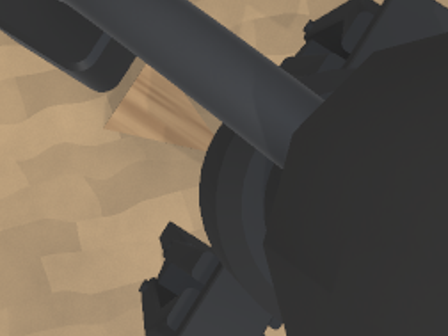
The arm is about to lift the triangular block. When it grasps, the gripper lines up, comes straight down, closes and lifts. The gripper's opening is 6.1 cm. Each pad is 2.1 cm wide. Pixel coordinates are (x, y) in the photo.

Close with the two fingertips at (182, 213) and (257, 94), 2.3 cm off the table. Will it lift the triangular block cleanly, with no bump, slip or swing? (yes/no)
no
